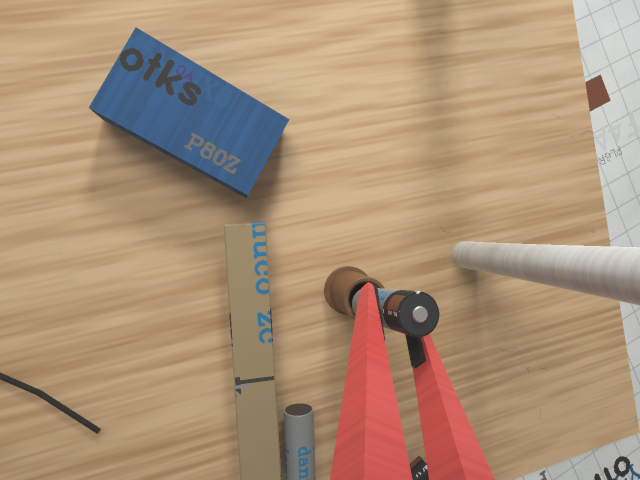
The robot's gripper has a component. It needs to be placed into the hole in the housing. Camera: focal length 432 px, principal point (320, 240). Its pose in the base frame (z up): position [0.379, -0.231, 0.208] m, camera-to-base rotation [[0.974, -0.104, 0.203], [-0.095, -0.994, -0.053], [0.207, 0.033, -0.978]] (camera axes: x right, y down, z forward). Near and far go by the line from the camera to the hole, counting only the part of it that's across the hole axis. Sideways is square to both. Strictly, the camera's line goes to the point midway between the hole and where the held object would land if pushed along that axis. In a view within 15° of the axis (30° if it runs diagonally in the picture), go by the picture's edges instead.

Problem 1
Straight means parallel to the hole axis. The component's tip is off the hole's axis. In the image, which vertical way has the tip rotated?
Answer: Down
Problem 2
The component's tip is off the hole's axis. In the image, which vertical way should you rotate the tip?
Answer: Up
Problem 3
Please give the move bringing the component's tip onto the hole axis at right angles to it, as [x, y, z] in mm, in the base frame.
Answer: [0.2, 1.4, 0.0]
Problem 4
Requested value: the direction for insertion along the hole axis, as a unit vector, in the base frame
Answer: [0.00, 0.00, -1.00]
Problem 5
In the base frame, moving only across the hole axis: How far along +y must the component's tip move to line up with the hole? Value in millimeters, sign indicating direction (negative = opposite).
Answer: +1.4
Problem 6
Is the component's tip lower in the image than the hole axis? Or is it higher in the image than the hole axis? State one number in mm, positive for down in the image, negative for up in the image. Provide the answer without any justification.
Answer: +1.2
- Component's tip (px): (367, 304)
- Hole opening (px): (366, 300)
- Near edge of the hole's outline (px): (351, 292)
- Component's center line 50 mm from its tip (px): (418, 314)
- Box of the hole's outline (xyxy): [349, 283, 382, 316]
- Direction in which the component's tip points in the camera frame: [-0.21, 0.08, 0.97]
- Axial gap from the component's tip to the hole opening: 2.5 mm
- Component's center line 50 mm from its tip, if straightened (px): (418, 332)
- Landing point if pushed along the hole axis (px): (365, 303)
